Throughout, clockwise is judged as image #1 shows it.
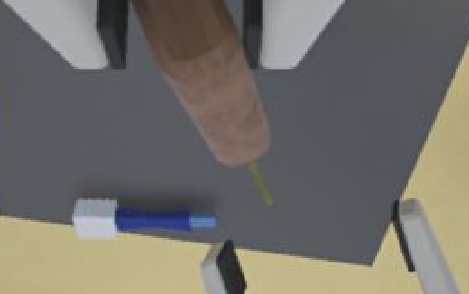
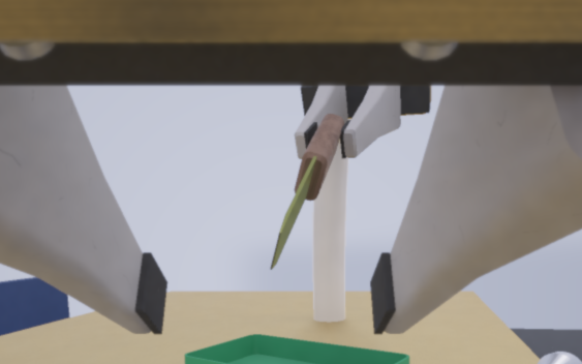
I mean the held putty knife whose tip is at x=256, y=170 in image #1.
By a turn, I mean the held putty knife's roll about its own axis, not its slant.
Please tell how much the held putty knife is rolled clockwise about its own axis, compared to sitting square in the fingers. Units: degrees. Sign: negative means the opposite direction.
-23
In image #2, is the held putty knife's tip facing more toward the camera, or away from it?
toward
